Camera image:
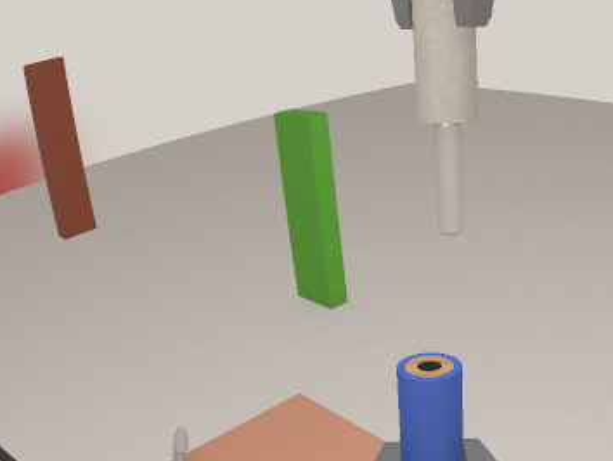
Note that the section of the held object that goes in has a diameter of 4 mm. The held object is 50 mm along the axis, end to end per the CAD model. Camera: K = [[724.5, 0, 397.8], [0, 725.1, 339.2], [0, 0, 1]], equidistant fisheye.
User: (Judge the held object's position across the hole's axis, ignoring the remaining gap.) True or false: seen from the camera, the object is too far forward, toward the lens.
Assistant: True
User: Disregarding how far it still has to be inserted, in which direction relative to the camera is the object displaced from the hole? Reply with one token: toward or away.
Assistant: toward
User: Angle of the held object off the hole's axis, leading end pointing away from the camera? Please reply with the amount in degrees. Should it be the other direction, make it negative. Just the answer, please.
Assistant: 0
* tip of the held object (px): [451, 233]
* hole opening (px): [429, 366]
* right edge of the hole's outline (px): [441, 366]
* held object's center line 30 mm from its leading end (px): [444, 42]
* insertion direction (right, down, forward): [0.05, 0.92, 0.40]
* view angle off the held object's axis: 75°
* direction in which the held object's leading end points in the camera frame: [0.05, 0.92, 0.40]
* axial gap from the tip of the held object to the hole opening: 25.2 mm
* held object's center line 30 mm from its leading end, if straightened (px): [444, 42]
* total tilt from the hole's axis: 0°
